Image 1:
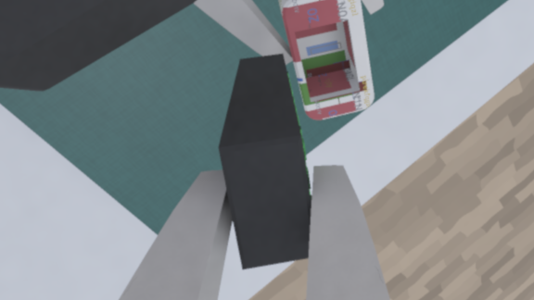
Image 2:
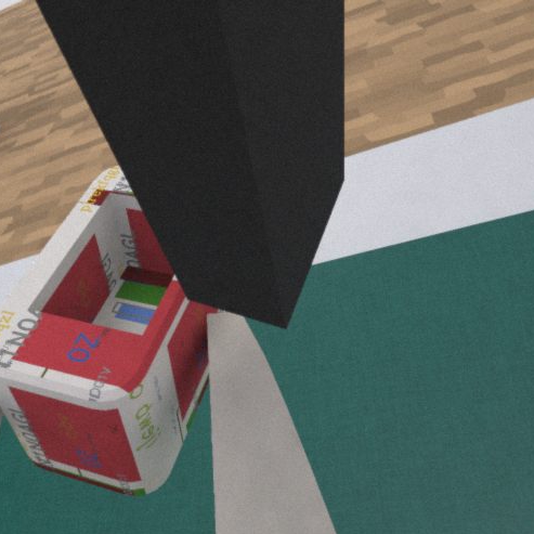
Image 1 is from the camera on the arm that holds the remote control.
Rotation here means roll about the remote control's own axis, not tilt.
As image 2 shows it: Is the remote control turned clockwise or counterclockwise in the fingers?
counterclockwise
